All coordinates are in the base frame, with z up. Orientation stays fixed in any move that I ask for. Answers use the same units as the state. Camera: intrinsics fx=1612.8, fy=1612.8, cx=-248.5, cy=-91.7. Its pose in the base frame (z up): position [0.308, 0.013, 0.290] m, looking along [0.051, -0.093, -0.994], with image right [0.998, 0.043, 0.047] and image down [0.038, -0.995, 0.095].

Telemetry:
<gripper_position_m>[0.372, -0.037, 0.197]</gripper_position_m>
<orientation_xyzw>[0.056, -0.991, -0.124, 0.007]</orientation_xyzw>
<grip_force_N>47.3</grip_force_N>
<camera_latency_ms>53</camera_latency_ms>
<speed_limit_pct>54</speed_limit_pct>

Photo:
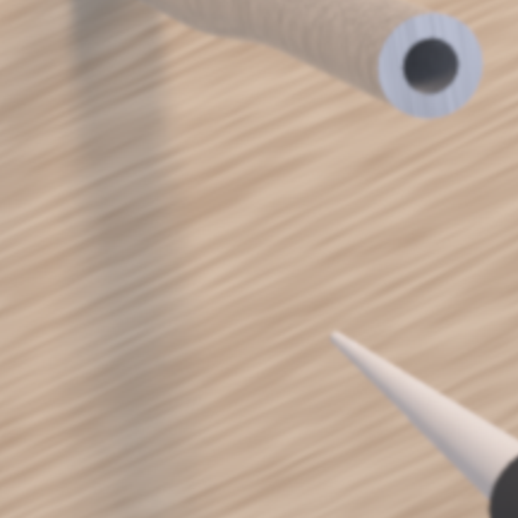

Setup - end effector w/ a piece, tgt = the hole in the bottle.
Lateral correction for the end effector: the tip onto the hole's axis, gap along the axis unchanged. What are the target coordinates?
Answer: [0.390, -0.015, 0.197]
